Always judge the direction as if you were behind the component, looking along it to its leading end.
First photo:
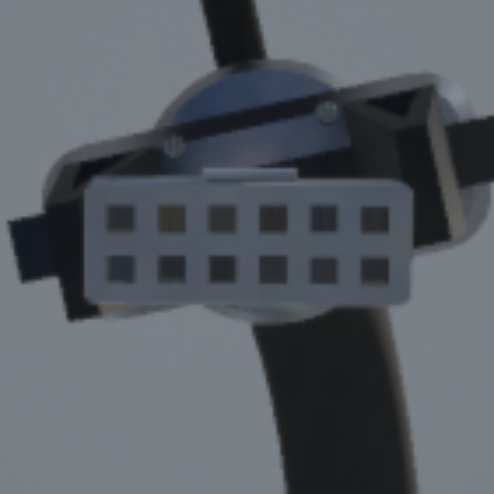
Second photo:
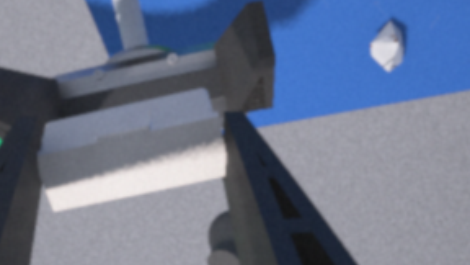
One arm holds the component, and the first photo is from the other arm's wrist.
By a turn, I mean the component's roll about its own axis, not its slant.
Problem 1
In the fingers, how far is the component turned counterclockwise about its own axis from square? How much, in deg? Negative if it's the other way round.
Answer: 12.6
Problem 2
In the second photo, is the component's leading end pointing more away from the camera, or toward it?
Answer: away
